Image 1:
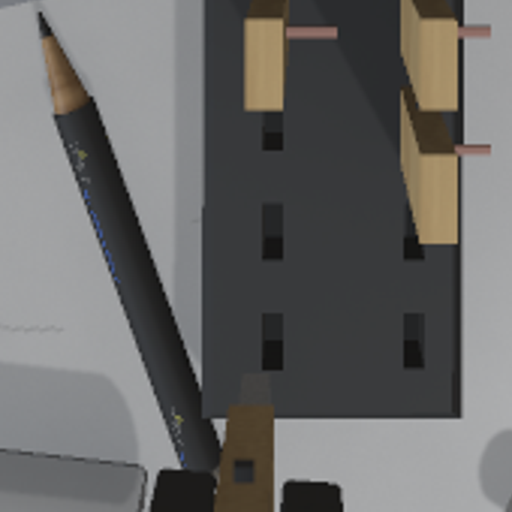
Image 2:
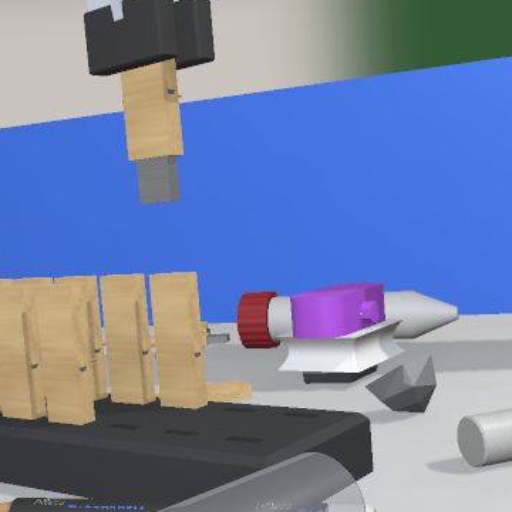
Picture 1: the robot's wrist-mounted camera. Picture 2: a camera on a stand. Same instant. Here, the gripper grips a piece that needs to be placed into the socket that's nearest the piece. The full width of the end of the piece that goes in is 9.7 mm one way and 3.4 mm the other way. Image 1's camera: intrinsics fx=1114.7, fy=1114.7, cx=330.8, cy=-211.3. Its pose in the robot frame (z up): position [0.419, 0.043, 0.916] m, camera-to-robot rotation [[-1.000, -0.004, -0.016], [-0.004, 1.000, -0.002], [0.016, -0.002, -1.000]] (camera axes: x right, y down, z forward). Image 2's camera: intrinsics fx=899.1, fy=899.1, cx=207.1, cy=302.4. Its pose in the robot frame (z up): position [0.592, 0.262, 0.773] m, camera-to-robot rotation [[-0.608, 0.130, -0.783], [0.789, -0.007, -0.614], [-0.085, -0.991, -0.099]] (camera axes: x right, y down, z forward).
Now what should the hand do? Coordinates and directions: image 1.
It's lined up and straight, so guide it straight in.

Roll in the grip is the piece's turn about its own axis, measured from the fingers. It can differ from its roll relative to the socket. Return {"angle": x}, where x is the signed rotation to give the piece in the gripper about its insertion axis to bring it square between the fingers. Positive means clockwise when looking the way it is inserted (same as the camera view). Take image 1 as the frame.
{"angle": 5.3}
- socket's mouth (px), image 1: (272, 232)
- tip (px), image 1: (256, 409)
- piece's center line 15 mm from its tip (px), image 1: (249, 483)
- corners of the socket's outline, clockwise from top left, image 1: (262, 204), (283, 203), (282, 260), (262, 260)
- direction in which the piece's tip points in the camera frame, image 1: [-0.01, 0.00, 1.00]
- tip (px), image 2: (160, 202)
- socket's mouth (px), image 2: (180, 432)
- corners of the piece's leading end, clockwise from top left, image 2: (141, 204), (170, 201), (179, 200), (150, 203)
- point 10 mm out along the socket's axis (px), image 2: (177, 392)
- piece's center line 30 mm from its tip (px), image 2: (148, 75)
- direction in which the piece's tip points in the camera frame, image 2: [0.09, 0.99, 0.10]
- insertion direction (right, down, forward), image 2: [0.09, 0.99, 0.10]
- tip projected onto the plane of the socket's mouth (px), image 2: (180, 432)
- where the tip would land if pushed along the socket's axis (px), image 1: (272, 231)
